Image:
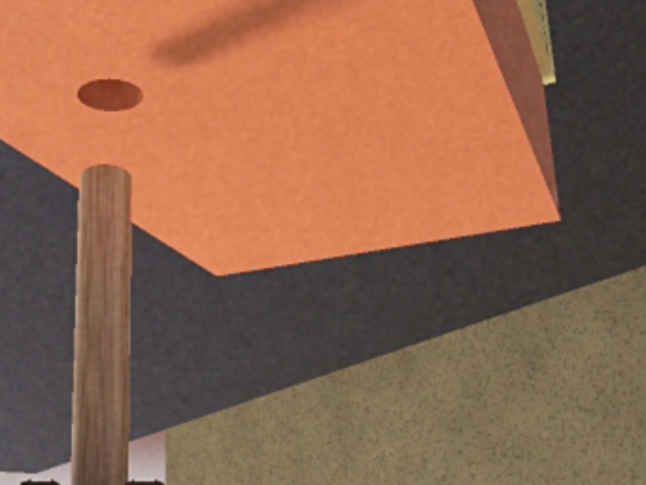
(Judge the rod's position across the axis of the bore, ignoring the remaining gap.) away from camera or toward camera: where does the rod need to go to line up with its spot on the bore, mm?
away from camera, 1.8 mm
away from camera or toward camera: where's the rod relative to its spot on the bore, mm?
toward camera, 1.8 mm
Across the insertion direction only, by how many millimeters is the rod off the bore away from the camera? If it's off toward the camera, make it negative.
-1.8 mm
